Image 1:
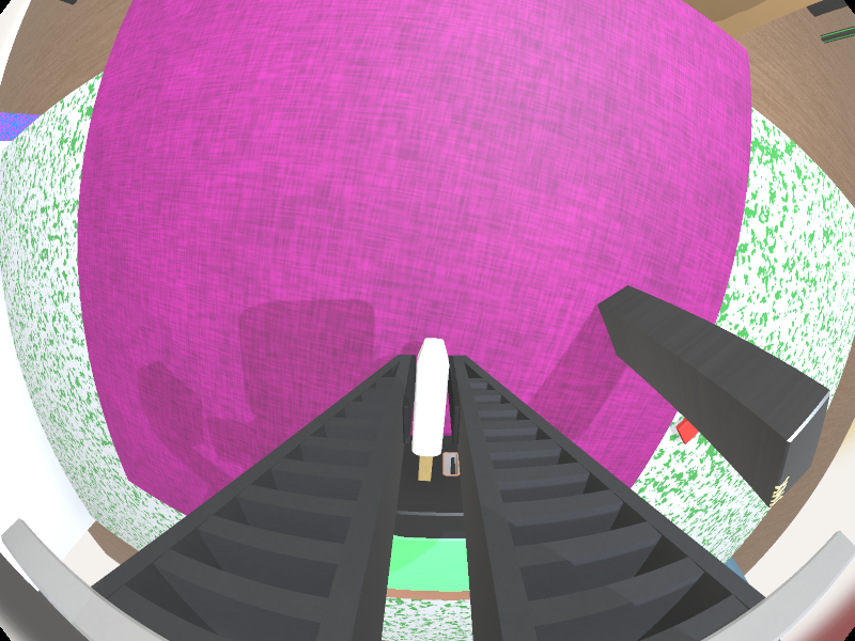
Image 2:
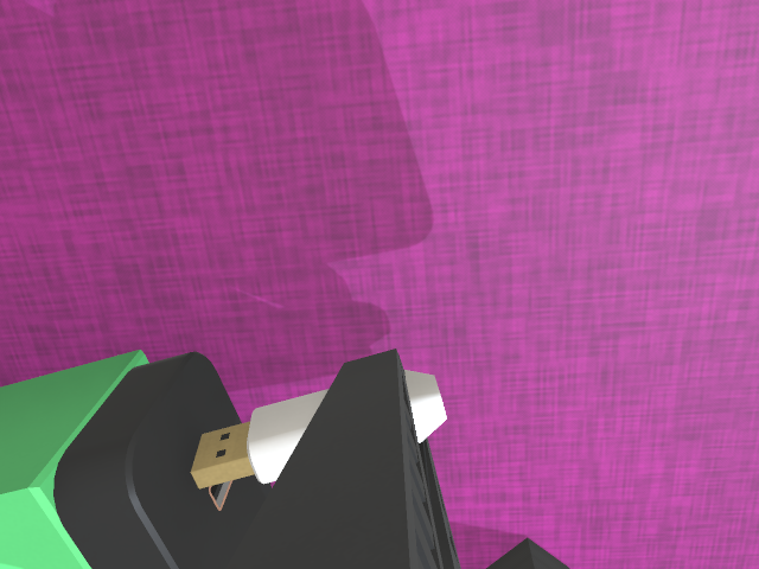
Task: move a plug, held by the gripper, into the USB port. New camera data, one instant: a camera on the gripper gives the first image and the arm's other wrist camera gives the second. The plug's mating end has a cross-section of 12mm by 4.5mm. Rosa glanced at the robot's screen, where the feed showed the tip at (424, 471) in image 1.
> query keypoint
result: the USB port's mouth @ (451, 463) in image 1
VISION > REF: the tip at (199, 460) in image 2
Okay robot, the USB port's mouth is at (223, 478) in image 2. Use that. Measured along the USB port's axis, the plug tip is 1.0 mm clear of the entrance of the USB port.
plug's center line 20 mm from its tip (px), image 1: (428, 425)
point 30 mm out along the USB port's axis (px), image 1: (454, 398)
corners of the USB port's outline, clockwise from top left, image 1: (444, 453), (457, 453), (458, 474), (444, 474)
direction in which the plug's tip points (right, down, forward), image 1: [-0.06, 0.98, 0.17]
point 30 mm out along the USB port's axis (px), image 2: (354, 448)
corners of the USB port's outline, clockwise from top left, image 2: (226, 450), (235, 467), (219, 508), (209, 490)
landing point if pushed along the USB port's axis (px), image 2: (195, 461)
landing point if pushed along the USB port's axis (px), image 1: (424, 473)

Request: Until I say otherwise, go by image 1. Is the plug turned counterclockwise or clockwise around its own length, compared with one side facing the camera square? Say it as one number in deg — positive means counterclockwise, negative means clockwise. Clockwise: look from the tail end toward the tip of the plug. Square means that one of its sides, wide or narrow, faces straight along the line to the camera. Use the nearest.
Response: 1.3

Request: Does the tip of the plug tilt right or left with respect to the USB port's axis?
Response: left

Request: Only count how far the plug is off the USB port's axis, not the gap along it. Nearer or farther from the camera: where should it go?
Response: farther

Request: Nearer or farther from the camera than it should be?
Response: nearer

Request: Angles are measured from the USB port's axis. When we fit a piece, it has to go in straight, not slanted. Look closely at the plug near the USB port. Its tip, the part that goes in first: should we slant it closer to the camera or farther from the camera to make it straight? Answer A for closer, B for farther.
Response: B

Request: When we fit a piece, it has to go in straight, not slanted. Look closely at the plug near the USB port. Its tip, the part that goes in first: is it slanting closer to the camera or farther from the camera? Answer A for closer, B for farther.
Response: A

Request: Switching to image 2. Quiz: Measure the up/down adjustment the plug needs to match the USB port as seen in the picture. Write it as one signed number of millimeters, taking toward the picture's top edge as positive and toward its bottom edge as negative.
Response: -4.6 mm

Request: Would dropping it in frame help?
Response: Yes

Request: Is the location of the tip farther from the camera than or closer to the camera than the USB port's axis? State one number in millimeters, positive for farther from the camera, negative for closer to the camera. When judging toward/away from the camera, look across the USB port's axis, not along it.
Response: -10.6

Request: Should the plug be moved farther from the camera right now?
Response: Yes
